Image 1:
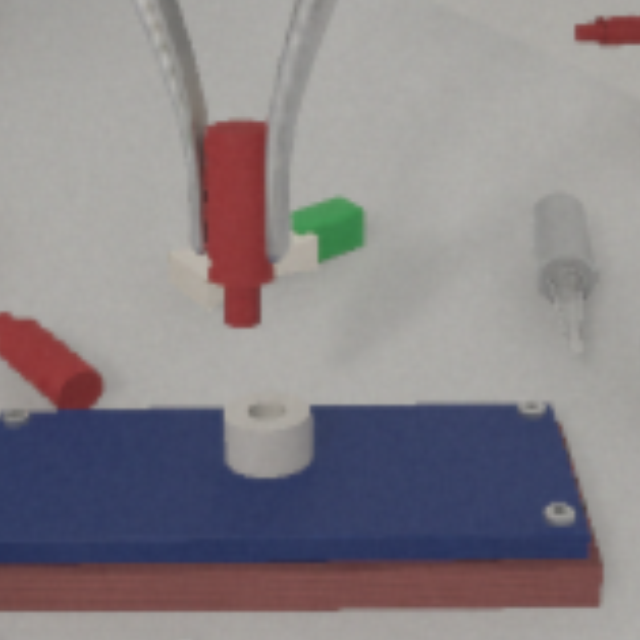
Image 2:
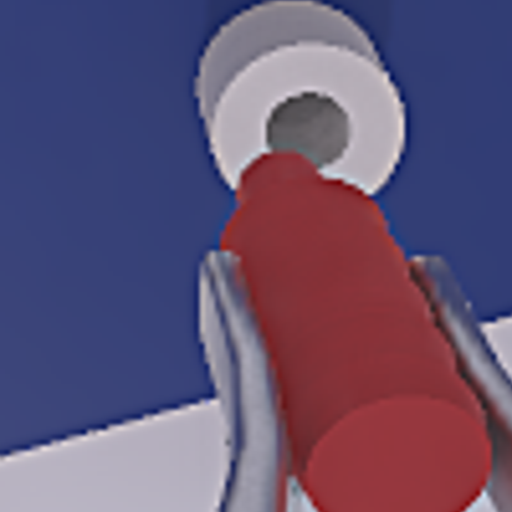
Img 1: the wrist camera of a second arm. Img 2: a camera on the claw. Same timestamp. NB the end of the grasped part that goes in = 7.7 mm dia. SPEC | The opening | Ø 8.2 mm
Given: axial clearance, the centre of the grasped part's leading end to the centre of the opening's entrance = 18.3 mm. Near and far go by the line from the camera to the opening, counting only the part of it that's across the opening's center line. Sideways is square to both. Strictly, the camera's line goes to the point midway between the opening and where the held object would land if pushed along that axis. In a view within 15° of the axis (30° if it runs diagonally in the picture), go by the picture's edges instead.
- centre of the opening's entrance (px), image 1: (266, 410)
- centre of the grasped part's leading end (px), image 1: (242, 322)
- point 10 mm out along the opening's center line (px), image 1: (264, 367)
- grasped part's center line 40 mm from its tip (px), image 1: (239, 136)
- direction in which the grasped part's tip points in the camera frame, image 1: [0.01, 0.85, 0.52]
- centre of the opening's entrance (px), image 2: (308, 132)
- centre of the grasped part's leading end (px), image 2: (279, 188)
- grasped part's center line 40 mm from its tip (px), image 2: (391, 452)
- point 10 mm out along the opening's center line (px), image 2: (327, 180)
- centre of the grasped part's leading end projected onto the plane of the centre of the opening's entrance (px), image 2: (248, 99)
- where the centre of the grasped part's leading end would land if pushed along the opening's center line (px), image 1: (246, 400)
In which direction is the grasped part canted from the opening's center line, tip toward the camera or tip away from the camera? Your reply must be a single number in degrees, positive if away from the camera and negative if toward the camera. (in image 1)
0
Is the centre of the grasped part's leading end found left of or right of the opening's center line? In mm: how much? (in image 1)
left, 4.1 mm
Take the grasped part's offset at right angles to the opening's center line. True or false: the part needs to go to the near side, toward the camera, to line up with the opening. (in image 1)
True
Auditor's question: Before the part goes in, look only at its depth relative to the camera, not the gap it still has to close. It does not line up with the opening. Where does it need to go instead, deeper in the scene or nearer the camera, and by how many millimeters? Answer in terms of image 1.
Nearer the camera, 5.3 mm
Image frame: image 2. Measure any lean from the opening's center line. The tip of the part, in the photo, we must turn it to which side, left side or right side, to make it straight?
right
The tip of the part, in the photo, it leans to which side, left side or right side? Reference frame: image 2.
left
